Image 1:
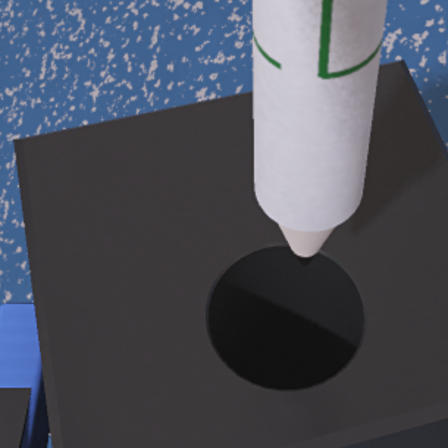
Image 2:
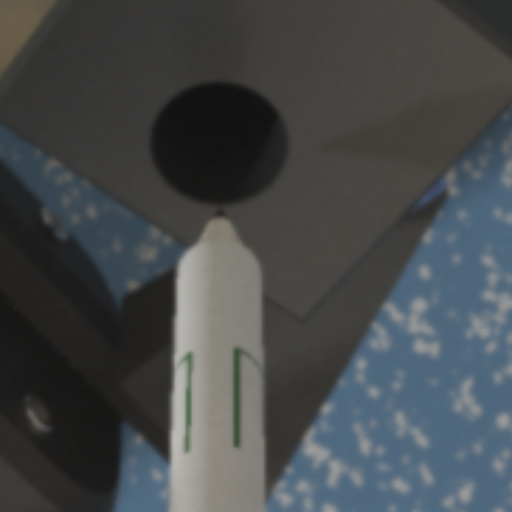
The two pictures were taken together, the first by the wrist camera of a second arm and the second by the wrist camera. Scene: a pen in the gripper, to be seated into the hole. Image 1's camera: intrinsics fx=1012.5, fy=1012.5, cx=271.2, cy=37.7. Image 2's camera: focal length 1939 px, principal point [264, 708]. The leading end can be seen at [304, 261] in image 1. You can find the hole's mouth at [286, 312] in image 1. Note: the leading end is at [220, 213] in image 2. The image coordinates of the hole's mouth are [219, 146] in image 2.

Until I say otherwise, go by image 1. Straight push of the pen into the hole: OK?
Yes. It's lined up and straight, so guide it straight in.
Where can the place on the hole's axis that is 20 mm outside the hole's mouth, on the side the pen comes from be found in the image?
[291, 191]
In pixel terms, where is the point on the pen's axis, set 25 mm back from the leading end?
[315, 67]
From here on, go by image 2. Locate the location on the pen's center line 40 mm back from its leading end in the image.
[217, 456]
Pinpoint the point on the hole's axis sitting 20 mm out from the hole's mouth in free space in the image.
[218, 250]
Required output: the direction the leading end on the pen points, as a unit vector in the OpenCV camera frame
[-0.01, -0.72, 0.69]
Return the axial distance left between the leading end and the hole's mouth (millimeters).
11 mm
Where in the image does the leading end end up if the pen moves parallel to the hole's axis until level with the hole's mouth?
[220, 158]
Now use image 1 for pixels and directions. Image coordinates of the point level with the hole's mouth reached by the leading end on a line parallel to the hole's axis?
[300, 321]
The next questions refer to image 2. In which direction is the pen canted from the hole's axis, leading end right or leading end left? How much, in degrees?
0 deg
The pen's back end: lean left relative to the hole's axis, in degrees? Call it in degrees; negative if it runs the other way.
0
